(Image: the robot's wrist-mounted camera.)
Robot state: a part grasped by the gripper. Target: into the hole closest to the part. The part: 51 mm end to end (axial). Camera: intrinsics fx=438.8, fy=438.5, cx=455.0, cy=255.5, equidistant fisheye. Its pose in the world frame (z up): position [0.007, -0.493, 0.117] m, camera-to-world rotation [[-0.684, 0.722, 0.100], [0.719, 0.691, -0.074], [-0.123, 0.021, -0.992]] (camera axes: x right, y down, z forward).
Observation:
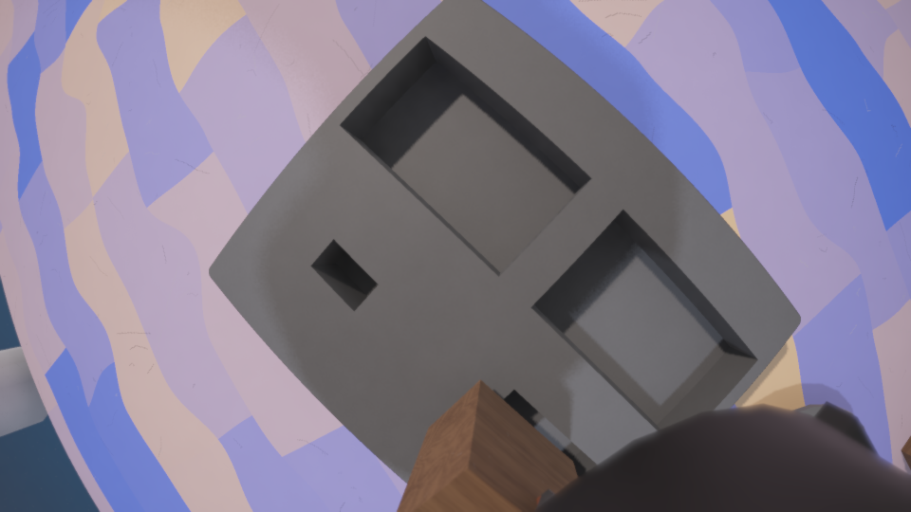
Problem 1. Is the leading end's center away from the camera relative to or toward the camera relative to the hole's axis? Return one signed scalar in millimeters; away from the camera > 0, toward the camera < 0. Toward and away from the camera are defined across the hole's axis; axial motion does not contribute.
-7
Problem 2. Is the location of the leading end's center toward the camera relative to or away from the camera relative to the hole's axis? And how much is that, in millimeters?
toward, 7 mm
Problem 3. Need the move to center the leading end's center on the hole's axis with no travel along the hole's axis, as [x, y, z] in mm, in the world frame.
[-2.1, 11.8, 0.0]
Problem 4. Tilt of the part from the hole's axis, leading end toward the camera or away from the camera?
toward
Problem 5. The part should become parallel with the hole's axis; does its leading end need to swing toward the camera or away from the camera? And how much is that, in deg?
away, 2°
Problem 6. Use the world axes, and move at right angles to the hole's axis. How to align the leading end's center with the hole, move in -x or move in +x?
-x
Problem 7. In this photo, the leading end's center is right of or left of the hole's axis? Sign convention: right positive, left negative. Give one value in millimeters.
-10
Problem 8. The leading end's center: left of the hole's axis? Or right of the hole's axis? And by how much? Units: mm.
left, 10 mm
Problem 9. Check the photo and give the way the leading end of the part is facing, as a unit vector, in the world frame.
[0.00, -0.04, -1.00]
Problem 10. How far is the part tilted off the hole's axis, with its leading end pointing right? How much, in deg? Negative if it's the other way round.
-1
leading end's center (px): [501, 446]
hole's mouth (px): [532, 455]
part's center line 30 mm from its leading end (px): [501, 501]
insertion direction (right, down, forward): [0.12, -0.02, 0.99]
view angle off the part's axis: 28°
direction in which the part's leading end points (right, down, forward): [0.10, -0.05, 0.99]
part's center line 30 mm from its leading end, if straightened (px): [498, 498]
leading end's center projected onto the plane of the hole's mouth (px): [502, 436]
